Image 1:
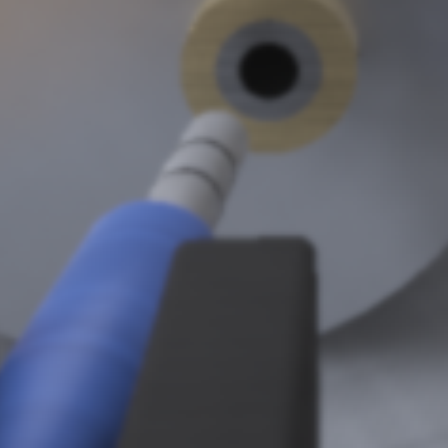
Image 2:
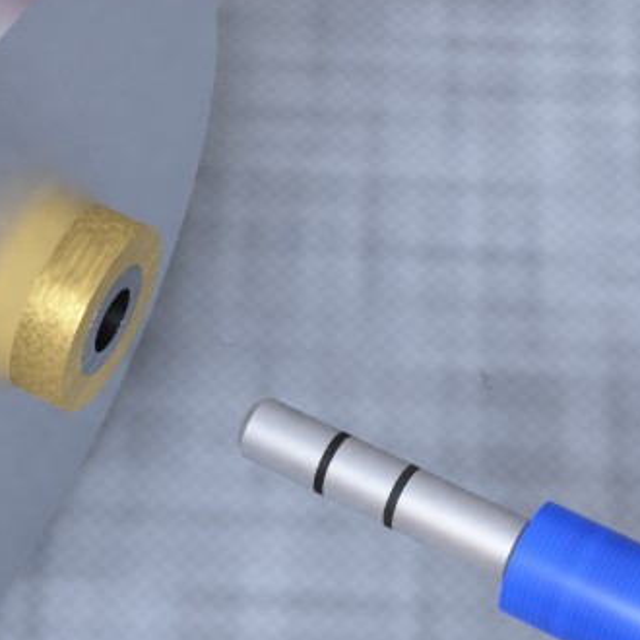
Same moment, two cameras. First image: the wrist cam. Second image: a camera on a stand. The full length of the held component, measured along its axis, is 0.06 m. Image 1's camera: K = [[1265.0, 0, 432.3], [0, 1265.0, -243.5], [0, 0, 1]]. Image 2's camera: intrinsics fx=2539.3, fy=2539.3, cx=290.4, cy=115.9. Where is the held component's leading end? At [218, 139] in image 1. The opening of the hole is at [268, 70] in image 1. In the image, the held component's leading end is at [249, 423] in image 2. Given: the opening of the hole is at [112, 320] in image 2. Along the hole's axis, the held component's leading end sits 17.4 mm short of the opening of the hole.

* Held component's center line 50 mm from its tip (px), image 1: [77, 420]
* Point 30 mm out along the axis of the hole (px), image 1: [243, 201]
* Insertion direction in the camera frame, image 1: [-0.05, -0.14, 0.99]
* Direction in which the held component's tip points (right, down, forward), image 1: [0.00, -0.03, 1.00]
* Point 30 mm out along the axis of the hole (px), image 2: [383, 448]
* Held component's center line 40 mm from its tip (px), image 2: [625, 603]
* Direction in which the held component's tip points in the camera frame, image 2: [-0.86, -0.37, 0.36]
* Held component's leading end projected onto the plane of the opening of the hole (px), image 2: [93, 348]
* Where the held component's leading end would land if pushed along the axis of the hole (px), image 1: [236, 71]
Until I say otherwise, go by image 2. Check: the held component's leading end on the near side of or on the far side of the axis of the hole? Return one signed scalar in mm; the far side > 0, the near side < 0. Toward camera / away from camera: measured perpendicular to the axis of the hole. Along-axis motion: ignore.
-1.5
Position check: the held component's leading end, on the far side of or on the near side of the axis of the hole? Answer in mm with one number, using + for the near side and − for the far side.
1.5
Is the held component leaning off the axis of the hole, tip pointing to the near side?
No
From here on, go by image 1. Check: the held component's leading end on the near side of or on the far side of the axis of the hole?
Far side
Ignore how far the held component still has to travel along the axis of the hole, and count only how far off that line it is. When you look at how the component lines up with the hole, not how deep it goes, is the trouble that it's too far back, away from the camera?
Yes
